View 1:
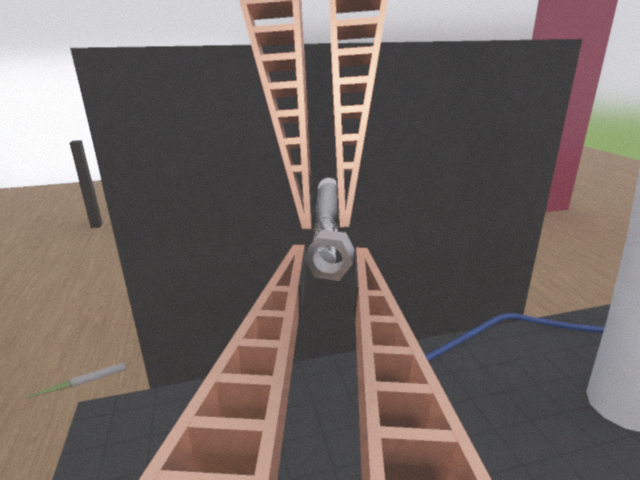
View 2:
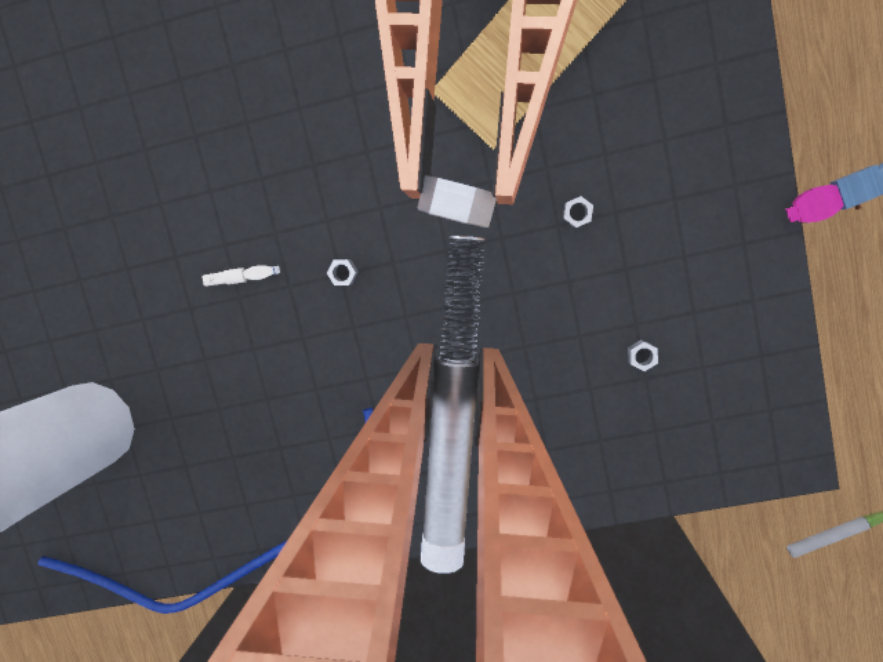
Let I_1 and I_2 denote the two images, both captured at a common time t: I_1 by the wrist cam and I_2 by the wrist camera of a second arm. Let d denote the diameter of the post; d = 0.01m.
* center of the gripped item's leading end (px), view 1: (332, 250)
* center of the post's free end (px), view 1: (323, 260)
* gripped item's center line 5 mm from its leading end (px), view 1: (329, 255)
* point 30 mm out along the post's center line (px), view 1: (320, 303)
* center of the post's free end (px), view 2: (467, 236)
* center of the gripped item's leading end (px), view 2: (452, 218)
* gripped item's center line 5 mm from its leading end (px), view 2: (457, 198)
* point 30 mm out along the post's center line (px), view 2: (476, 116)
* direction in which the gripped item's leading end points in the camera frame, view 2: [-0.24, 0.94, 0.22]
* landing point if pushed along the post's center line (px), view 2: (451, 235)
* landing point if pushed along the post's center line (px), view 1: (332, 245)
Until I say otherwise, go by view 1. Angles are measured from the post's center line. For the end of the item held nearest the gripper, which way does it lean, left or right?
left
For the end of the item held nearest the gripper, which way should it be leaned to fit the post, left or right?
right
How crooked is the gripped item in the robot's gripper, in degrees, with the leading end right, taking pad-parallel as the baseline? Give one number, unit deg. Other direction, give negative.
11
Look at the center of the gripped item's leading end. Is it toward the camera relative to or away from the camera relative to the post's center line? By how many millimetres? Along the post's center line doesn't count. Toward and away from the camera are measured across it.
toward, 6.8 mm
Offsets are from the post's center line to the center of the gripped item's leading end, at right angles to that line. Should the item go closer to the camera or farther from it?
Farther
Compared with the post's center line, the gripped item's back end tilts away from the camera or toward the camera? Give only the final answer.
toward
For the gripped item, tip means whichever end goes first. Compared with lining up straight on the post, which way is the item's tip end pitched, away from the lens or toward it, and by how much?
Away from the lens, 3°
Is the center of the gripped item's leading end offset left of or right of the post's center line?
right
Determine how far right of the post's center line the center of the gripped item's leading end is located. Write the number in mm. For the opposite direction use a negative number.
3.2
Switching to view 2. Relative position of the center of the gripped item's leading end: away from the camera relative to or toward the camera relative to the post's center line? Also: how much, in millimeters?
toward, 6.3 mm
